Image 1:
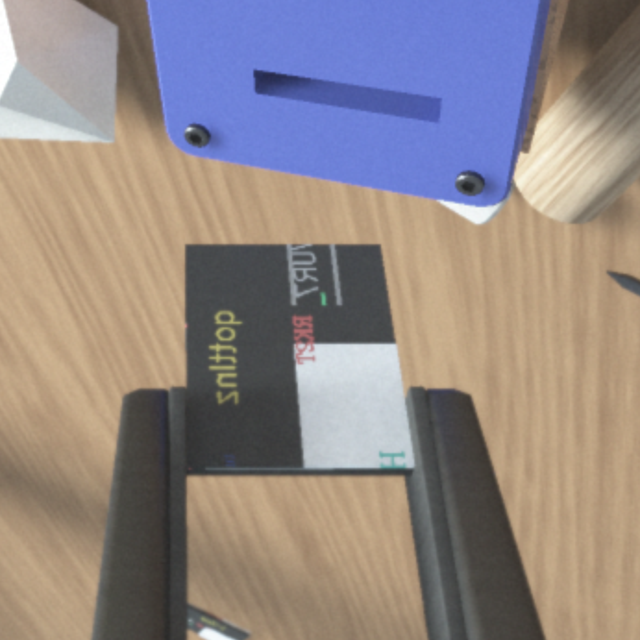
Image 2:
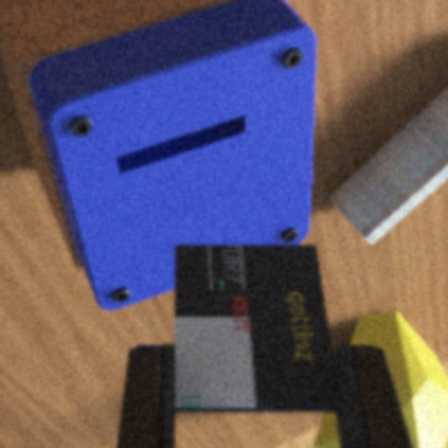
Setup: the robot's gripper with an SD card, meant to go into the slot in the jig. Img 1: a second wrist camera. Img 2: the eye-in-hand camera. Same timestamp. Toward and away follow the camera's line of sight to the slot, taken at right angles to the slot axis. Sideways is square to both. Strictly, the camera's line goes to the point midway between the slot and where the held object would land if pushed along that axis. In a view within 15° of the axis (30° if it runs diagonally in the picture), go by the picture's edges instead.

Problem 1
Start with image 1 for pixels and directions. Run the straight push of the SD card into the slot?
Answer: Not yet. Swing the SD card's back end 19.5 degrees to the left and 6.5 degrees further from the camera, pivoting on its leading end. Turn it 6.0 degrees anticlockwise, as seen from its back end. Then push it straight in.
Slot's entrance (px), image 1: (345, 95)
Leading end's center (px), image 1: (282, 248)
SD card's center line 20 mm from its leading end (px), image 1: (292, 380)
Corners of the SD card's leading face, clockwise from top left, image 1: (184, 242), (380, 242), (378, 254), (184, 254)
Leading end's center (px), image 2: (244, 247)
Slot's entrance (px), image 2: (182, 144)
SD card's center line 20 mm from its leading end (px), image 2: (252, 343)
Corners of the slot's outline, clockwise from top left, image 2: (116, 157), (245, 114), (245, 132), (119, 174)
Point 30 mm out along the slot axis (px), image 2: (246, 249)
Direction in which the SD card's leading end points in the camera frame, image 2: [0.00, -0.79, 0.62]
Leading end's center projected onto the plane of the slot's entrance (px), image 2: (182, 145)
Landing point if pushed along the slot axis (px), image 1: (345, 94)
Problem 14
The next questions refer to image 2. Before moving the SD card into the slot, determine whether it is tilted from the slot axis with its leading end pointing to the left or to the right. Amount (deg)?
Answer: 19.6 degrees right
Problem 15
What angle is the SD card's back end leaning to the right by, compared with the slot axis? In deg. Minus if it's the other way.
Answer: -19.6
